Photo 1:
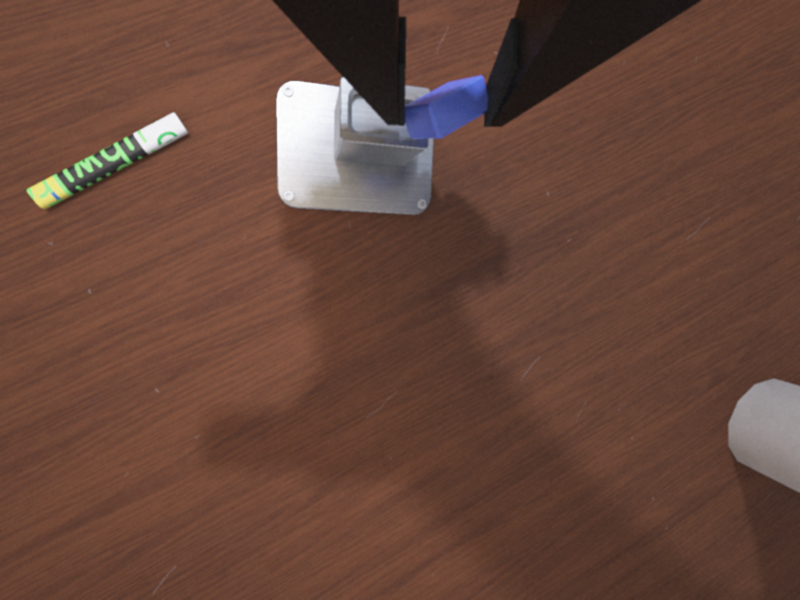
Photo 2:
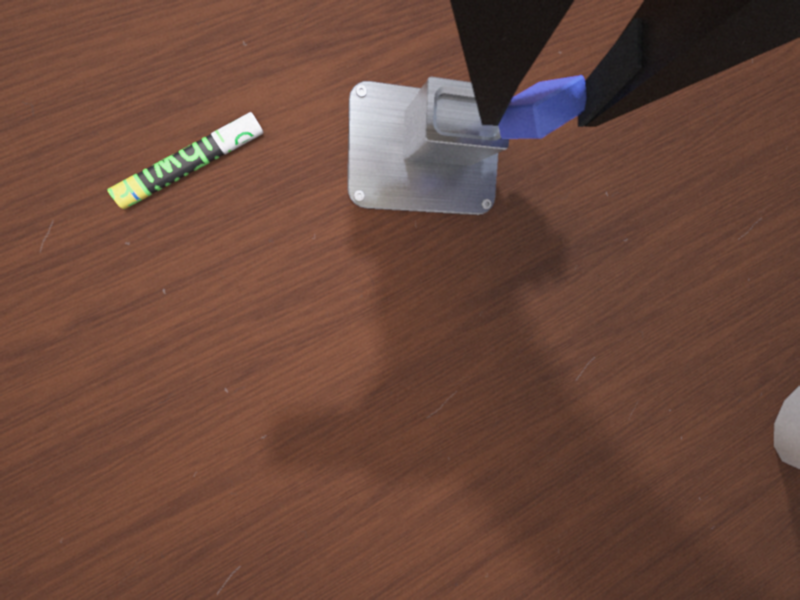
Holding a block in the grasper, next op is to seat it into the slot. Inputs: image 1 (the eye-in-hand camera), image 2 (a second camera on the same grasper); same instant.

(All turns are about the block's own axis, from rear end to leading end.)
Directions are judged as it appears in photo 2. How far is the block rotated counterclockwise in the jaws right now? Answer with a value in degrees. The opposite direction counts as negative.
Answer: 25
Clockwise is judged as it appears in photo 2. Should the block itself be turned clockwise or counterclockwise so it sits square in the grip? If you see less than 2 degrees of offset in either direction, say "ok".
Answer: clockwise
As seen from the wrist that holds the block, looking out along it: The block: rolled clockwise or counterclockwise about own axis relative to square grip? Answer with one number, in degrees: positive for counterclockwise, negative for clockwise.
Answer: 25
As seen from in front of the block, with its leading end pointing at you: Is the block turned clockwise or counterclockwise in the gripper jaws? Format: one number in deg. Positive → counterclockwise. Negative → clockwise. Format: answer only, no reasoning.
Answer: -25
